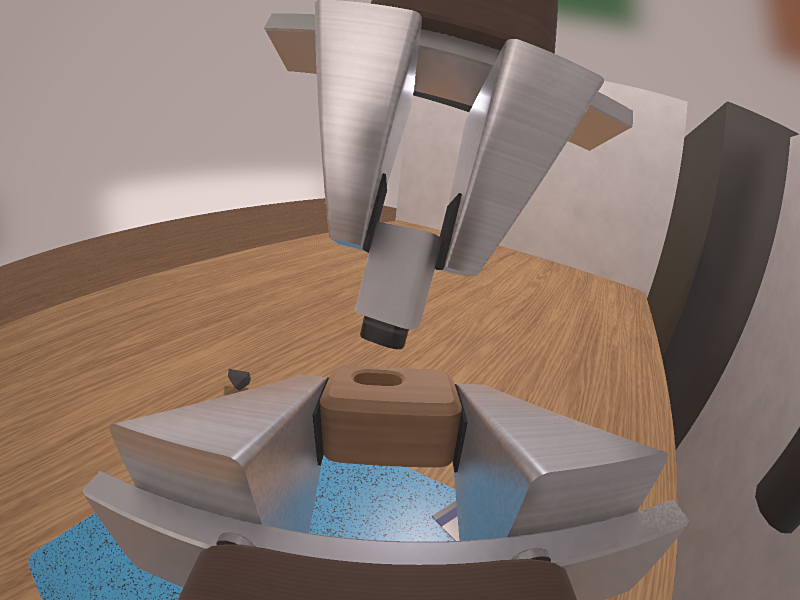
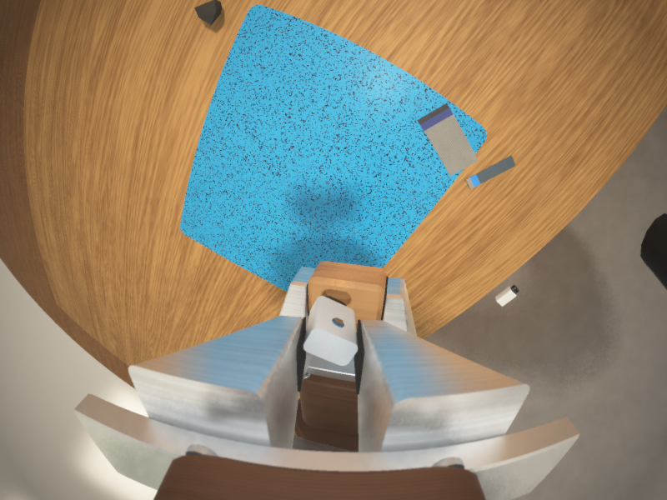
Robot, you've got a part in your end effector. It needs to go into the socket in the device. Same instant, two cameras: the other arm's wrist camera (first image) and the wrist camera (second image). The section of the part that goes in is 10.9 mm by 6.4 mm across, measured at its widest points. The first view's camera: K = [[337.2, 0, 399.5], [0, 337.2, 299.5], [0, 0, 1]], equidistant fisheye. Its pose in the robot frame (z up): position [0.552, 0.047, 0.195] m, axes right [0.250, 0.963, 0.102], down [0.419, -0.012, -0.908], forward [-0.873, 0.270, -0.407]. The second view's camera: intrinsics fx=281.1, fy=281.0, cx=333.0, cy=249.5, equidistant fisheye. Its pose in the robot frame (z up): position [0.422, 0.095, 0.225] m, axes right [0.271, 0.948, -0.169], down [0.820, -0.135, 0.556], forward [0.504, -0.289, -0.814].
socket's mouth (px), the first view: (378, 377)
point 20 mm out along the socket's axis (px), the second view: (323, 331)
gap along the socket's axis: 7.9 mm
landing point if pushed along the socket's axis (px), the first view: (380, 373)
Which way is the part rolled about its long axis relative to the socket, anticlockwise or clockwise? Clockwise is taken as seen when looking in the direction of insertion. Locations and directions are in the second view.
clockwise
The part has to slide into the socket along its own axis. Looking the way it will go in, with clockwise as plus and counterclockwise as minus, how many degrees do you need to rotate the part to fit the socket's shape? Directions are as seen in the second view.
-24.5°
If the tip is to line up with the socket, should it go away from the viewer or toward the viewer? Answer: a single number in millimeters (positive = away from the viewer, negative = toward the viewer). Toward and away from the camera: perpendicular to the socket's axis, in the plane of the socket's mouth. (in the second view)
2.3
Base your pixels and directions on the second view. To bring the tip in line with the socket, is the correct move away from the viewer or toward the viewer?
away
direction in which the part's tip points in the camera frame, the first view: [-0.24, 0.97, 0.09]
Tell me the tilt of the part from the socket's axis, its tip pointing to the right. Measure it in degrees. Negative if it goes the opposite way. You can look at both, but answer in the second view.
-8.4
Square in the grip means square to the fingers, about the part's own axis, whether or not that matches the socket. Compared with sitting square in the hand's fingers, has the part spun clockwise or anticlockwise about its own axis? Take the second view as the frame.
clockwise
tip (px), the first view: (381, 342)
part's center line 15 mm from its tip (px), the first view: (397, 277)
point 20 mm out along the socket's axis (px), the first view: (381, 292)
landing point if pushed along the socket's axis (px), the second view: (337, 294)
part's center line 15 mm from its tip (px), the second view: (331, 327)
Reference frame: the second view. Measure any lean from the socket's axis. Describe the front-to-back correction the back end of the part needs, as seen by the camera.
Leaning away from the camera
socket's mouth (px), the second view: (335, 298)
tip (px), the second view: (332, 305)
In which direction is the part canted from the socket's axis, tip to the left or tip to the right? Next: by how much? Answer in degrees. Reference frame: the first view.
11.5 degrees left
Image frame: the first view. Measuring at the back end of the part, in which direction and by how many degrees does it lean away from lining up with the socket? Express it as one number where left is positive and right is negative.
-11.5°
